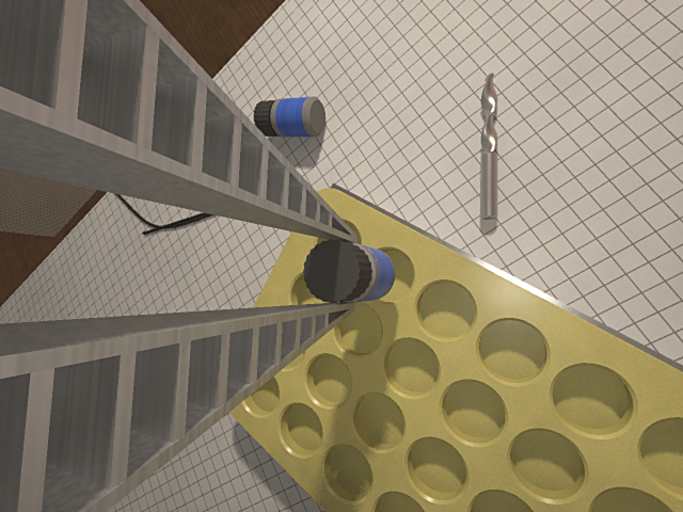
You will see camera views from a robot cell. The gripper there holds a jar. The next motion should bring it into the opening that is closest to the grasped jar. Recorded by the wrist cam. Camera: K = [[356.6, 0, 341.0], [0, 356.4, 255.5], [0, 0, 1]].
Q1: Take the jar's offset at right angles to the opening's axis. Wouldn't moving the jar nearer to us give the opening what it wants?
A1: Yes
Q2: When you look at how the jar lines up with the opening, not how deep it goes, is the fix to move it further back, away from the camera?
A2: No
